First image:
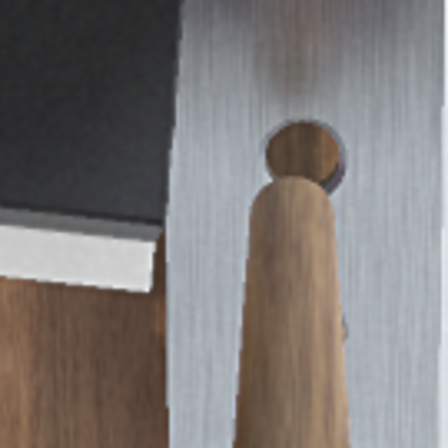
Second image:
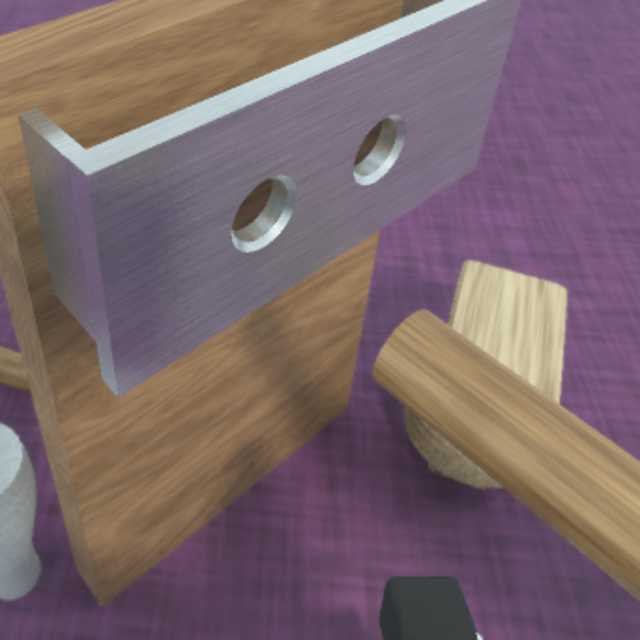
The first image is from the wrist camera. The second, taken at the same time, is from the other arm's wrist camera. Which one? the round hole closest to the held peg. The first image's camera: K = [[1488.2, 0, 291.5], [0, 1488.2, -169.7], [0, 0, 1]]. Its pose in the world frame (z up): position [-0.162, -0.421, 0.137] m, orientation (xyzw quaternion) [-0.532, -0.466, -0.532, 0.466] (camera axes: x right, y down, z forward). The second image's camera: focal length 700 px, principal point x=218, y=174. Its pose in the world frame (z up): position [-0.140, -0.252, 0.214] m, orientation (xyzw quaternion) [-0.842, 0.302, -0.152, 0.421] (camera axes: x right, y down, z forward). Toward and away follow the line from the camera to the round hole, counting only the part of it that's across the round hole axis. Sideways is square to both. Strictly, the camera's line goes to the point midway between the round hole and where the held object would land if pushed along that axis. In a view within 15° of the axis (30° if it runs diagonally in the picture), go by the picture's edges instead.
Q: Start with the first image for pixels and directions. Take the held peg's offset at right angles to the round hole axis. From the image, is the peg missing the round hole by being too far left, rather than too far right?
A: Yes
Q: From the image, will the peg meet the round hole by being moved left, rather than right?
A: No
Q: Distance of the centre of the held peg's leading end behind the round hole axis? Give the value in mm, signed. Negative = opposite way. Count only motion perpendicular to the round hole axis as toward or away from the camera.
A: -3.0
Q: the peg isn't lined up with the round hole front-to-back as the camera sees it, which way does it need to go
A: back, away from the camera
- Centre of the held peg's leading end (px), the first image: x=292, y=217
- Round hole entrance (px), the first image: x=302, y=160
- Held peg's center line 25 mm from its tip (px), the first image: x=292, y=295
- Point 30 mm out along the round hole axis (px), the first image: x=303, y=234
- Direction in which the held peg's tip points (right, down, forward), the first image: [0.00, -0.13, 0.99]
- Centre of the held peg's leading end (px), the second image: x=402, y=345
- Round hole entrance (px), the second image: x=265, y=214
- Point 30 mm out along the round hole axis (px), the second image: x=410, y=321
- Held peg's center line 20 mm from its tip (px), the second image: x=535, y=448
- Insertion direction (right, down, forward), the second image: [-0.64, -0.46, 0.62]
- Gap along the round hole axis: 31.2 mm
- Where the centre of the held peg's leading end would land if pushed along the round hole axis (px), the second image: x=251, y=229
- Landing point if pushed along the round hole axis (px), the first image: x=292, y=142
